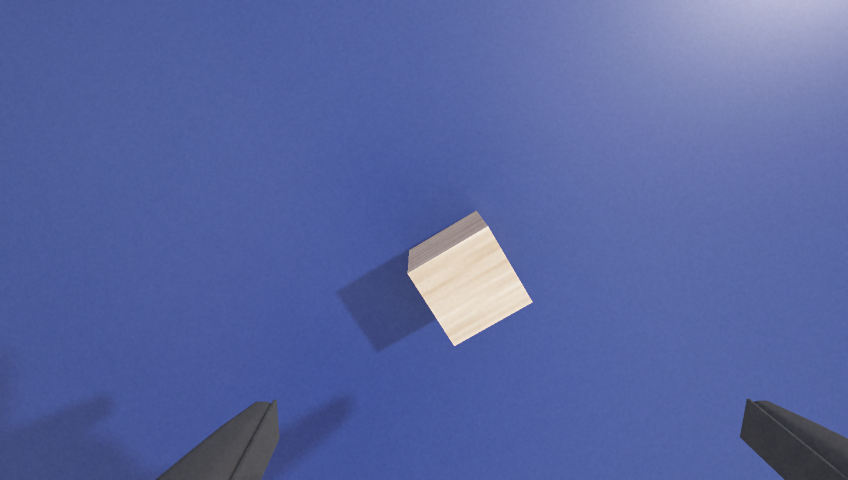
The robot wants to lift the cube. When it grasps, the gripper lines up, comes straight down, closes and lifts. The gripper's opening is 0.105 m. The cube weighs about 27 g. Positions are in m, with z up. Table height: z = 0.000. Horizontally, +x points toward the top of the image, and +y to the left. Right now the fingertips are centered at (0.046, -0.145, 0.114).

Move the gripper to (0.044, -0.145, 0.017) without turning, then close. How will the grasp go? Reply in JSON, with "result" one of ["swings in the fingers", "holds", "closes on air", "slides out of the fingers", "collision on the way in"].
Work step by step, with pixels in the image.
Open fingertips: (346, 284) and (590, 285)
Their height above the table: 0.017 m
Way in: clear.
The fingers overlap it by 0.018 m from their tips.
Width at the pads: 0.044 m
Once gripped, the pads press on it about 10° from head-on.
Weight: about 27 g
Center of mass: (466, 274), 0.006 m horizontally from the middle of where it's gripped
The pads can hold that.
Answer: {"result": "holds"}
